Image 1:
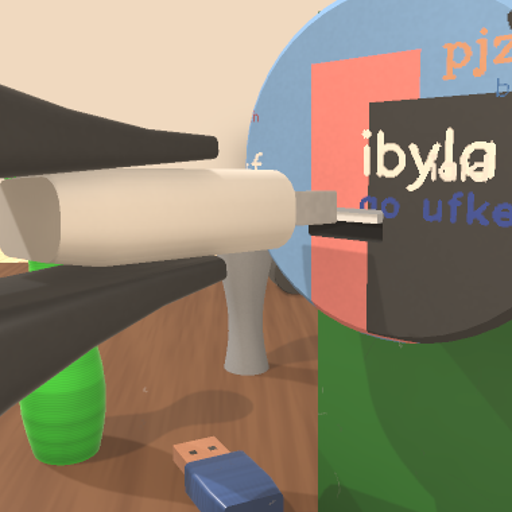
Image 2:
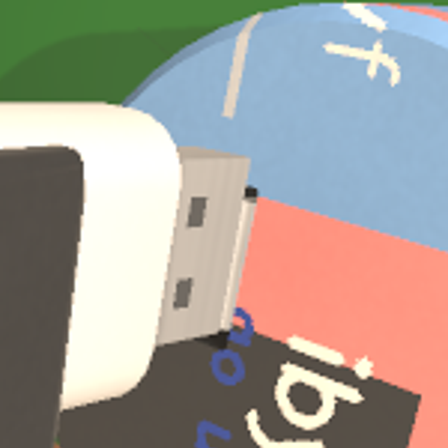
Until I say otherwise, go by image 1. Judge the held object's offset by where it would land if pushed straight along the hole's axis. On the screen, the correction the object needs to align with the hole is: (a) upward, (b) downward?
(b) downward
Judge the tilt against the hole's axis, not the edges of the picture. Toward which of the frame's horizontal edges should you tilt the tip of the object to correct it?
Toward the top edge
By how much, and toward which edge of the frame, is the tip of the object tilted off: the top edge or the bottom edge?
5.1° toward the bottom edge
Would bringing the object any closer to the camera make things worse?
No
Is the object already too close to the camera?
No
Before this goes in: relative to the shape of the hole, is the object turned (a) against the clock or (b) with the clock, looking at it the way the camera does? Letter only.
a
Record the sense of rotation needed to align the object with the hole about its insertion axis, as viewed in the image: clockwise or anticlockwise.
clockwise
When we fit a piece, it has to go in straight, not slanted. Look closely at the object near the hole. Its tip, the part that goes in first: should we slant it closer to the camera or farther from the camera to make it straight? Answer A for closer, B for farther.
B
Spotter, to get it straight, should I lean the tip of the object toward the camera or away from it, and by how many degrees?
Away from the camera, 1.7°
